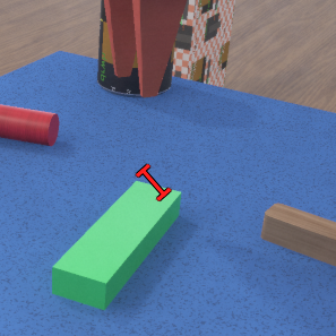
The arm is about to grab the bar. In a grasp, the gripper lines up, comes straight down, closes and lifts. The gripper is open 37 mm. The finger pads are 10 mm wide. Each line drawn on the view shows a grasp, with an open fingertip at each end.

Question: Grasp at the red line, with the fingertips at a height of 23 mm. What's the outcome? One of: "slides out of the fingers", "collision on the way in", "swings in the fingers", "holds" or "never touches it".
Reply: never touches it
